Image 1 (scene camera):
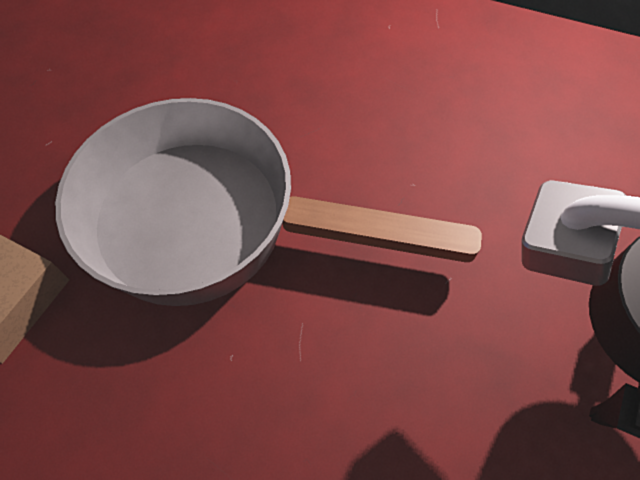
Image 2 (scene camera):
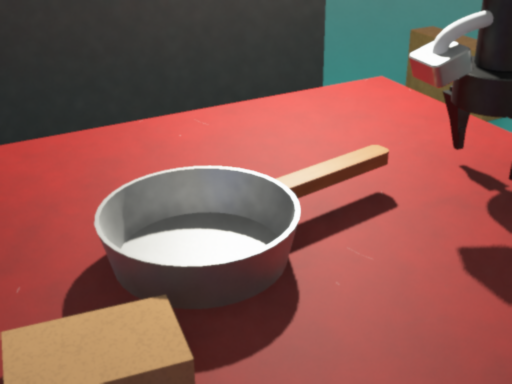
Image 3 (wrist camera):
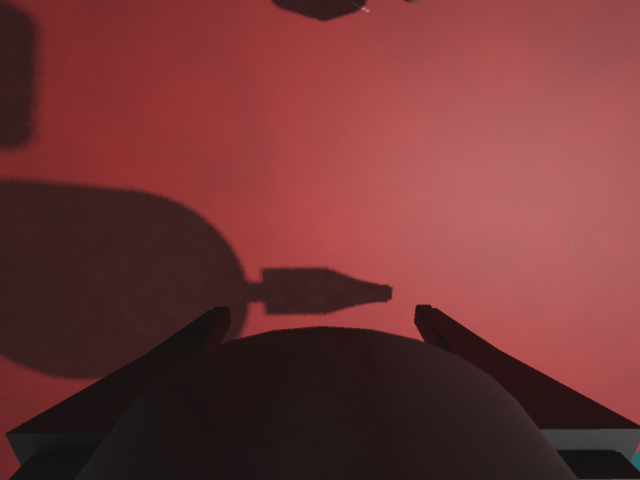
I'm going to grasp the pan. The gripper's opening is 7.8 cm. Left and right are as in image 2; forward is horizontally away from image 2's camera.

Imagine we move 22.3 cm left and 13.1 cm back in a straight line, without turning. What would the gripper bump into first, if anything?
The pan
